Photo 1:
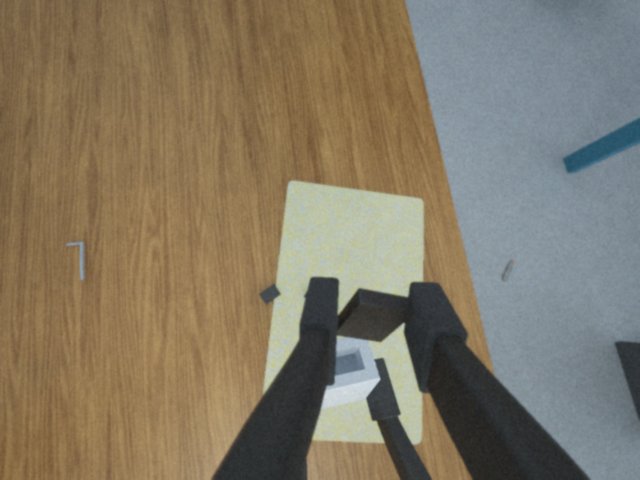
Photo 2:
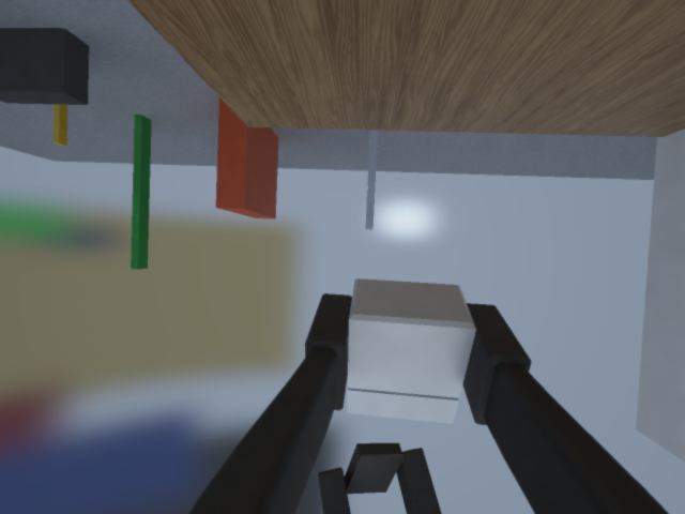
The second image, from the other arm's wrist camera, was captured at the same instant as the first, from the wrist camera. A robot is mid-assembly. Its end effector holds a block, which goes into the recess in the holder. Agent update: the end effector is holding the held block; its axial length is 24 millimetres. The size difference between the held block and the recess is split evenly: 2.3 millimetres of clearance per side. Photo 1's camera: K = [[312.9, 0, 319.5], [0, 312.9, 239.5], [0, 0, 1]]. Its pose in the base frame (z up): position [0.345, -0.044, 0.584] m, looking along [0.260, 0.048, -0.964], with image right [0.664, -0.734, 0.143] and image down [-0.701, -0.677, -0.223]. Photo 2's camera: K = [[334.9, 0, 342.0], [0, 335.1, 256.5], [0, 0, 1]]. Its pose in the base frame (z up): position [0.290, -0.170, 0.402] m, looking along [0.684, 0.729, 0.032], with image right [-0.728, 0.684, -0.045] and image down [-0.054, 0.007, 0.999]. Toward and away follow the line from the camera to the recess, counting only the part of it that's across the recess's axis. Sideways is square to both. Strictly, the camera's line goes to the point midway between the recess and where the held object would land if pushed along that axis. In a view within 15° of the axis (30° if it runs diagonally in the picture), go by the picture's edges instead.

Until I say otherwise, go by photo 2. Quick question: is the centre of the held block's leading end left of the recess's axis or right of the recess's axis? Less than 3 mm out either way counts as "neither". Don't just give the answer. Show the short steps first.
Leading end at (380, 448), recess at (397, 392)
Gap along the axis ≈ 30.3 mm
Pushed straight in, it lands at (386, 390)
Its miss has a component of 11.6 px left
Scale that way ≈ 3.14 px/mm
Offset = 11.6 / 3.14 = 3.7 mm
=> Left

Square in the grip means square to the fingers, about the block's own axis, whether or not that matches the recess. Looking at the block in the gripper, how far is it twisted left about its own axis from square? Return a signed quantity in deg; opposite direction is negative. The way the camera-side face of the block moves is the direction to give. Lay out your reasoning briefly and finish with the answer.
Across its leading end, its midline runs from (360, 449) to (400, 448)
Square in the fingers, that would run from (360, 449) to (400, 447)
So it's rolled about 2° left
=> 2

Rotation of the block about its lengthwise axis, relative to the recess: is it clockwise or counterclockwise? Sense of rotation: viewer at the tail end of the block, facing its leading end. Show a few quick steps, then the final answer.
Across its leading end, its midline runs from (360, 449) to (400, 448)
Matched to the recess, that would run from (359, 443) to (401, 454)
So it's rolled about 15° clockwise
=> Clockwise

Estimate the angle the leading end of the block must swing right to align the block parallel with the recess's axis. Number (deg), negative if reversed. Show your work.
Leading end at (380, 448)
20 mm back along its center line: (367, 480)
If it were straight, that would be at (377, 480)
The difference has a component of 10.6 px left
At about 2.59 px/mm, that's 10.6 / 2.59 = 4.1 mm
Its tail end leans asin(4.1 / 20) = 12° that way, so its leading end points right
=> -12

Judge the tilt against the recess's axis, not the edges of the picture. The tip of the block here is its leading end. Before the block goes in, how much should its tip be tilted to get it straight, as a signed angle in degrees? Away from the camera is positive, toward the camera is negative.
-4°

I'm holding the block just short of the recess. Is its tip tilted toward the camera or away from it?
Away from the camera.
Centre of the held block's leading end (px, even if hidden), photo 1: (356, 332)
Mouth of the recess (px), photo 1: (337, 362)
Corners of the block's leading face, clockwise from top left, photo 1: (335, 322), (377, 329), (378, 341), (335, 334)
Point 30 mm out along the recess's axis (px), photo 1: (346, 335)
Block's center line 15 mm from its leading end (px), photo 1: (374, 313)
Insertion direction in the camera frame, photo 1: [-0.06, 0.62, 0.78]
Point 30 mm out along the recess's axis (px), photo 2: (391, 450)
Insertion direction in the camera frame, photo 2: [0.01, -0.89, -0.46]
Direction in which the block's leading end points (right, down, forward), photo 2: [0.22, -0.87, -0.43]
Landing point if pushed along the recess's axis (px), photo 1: (345, 360)
